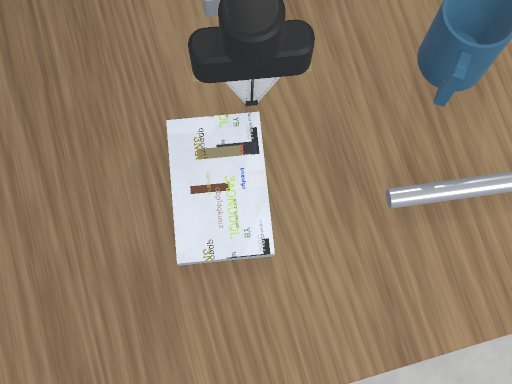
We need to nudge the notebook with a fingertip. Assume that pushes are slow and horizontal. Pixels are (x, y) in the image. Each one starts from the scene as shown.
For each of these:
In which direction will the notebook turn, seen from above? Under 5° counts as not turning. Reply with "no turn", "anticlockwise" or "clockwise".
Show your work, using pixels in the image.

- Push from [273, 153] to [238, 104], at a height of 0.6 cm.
Center of mass: [219, 187]
Looking along the push, its line passes 6.6 cm right of the center of mass.
Pushing on the right turns it counterclockwise.
Answer: anticlockwise

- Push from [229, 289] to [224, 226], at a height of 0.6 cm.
Center of mass: [219, 187]
Looking along the push, its line passes 0.1 cm right of the center of mass.
That leaves almost no lever to turn it.
Answer: no turn

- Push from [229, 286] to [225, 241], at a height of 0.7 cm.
Center of mass: [219, 187]
Looking along the push, its line passes 0.1 cm right of the center of mass.
That leaves almost no lever to turn it.
Answer: no turn
